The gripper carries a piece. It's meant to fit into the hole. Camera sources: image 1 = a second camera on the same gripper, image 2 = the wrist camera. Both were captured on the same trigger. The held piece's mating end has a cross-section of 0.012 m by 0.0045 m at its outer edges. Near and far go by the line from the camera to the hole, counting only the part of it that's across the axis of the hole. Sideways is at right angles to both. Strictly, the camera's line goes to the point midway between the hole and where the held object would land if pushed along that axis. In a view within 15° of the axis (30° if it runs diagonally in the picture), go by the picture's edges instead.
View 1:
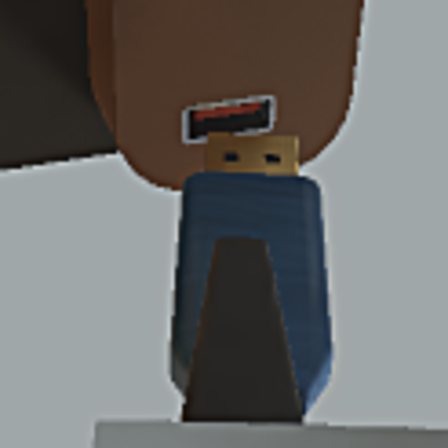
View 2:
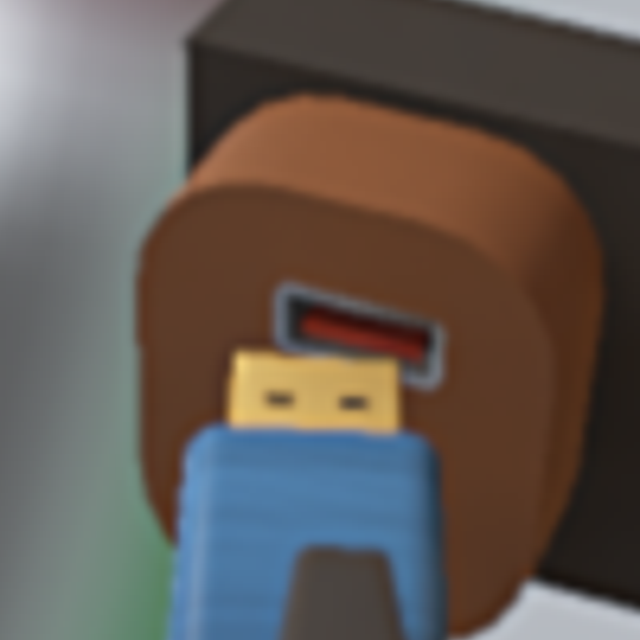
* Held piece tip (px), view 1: x=251, y=147
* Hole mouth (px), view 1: x=228, y=119
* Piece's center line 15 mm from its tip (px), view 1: x=251, y=216
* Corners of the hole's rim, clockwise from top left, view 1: x=187, y=111, x=270, y=99, x=268, y=127, x=186, y=140
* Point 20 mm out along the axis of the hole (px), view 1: x=280, y=204
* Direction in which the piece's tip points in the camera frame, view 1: [-0.05, -0.67, 0.74]
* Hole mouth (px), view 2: x=358, y=336
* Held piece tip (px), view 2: x=317, y=381
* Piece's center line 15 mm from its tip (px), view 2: x=313, y=506
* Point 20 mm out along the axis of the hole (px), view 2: x=261, y=481
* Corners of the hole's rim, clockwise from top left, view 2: x=285, y=291, x=435, y=329, x=431, y=380, x=284, y=342
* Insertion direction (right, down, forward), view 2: [0.29, -0.62, 0.73]
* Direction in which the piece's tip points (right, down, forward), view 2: [-0.05, -0.67, 0.74]
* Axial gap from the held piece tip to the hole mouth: 7.1 mm
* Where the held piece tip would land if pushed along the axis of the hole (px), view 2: x=349, y=333
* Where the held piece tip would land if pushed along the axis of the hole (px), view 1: x=234, y=118
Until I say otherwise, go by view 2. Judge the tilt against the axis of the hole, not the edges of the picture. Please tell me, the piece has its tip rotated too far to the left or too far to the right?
Too far to the left.
